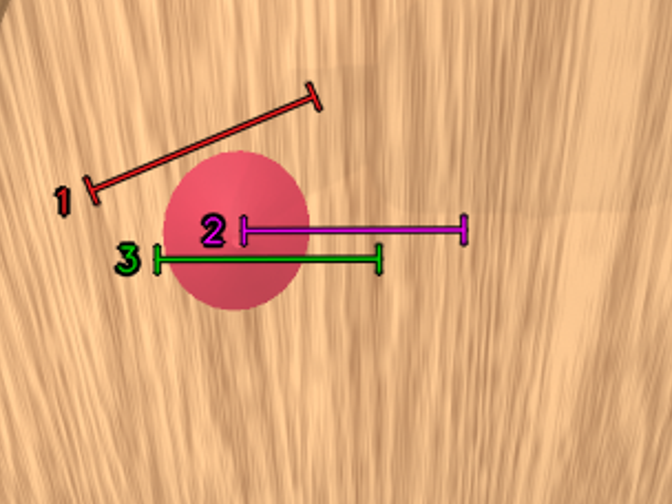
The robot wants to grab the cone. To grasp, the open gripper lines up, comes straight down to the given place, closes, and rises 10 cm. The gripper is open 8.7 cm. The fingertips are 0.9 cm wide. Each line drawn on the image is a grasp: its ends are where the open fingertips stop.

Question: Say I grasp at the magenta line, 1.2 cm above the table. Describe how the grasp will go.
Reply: A finger hits the cone on the way in.
